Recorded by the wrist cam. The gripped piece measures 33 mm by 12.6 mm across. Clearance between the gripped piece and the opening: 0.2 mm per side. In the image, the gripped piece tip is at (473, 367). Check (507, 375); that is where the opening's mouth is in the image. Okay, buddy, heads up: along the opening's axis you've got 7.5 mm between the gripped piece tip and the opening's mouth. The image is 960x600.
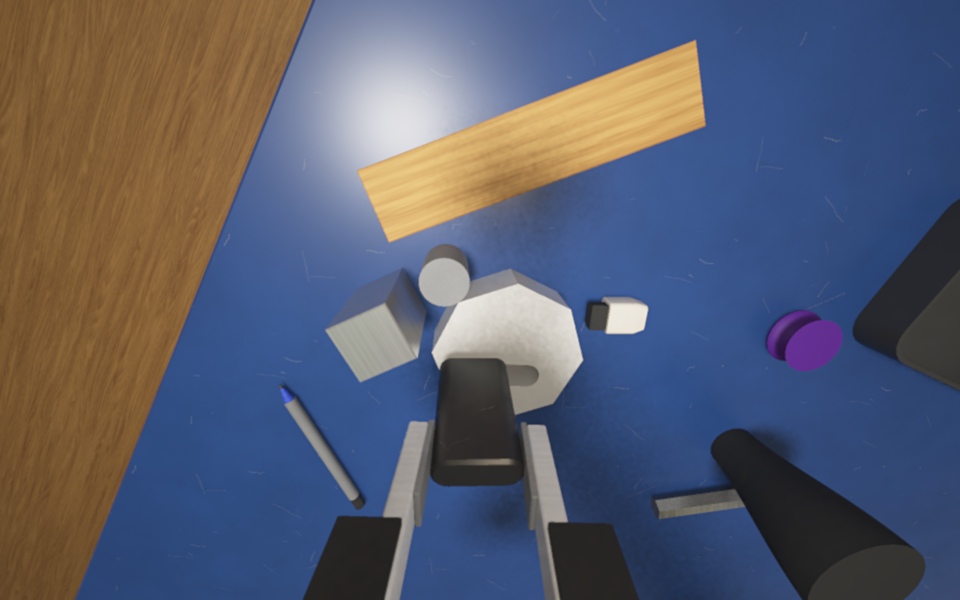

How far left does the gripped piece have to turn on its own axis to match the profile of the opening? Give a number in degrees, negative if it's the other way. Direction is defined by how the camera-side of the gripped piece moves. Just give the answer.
-3.8
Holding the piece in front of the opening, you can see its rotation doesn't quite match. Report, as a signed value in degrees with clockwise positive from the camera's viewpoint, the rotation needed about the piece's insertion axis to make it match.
+3.8 degrees
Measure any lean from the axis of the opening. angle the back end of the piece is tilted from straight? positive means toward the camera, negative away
-3.9°
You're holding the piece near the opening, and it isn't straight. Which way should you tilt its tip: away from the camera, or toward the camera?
away
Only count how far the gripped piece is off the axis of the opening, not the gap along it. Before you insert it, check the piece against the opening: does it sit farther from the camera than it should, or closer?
Closer
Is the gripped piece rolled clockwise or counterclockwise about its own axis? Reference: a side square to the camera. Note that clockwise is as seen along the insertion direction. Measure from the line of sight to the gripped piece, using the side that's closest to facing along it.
clockwise
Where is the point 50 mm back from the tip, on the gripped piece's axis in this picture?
(476, 444)
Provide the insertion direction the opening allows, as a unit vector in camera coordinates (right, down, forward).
[-0.06, -0.35, 0.93]
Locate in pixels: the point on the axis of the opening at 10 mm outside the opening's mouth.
(510, 385)
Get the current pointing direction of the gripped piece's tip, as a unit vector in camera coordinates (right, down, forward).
[-0.04, -0.42, 0.91]
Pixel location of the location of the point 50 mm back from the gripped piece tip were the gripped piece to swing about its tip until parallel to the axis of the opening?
(478, 437)
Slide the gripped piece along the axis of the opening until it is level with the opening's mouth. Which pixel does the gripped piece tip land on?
(472, 359)
